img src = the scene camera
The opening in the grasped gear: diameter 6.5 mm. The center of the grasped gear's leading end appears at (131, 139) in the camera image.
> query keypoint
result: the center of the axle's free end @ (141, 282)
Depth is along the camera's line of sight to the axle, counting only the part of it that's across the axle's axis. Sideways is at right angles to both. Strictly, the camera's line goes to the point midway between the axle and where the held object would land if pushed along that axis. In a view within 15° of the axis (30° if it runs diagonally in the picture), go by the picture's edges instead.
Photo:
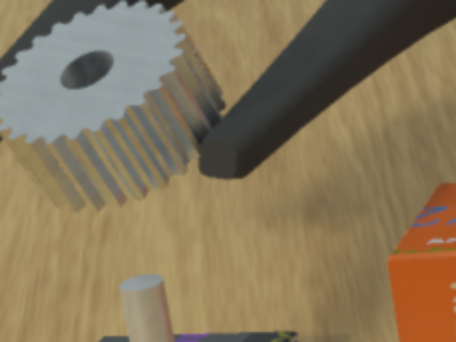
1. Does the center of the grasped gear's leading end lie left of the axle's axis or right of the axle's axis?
right

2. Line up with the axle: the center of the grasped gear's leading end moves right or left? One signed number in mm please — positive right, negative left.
-1.8

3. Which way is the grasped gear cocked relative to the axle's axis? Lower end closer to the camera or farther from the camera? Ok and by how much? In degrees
farther, 20.9°

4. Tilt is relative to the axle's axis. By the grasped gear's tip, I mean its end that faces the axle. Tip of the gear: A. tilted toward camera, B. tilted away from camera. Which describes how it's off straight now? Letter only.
B

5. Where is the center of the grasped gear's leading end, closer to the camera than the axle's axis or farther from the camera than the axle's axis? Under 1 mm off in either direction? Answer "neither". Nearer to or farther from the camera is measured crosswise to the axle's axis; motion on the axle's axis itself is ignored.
farther

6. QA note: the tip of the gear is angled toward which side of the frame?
Right

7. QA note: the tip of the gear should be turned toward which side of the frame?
Left

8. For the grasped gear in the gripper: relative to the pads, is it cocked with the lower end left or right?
right
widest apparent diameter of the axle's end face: 44 px
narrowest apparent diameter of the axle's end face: 14 px
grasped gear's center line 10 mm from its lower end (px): (93, 79)
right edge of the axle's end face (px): (163, 278)
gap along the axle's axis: 16.6 mm
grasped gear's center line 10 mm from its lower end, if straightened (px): (116, 59)
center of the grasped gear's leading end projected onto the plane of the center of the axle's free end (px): (154, 267)
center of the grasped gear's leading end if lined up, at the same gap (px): (117, 151)
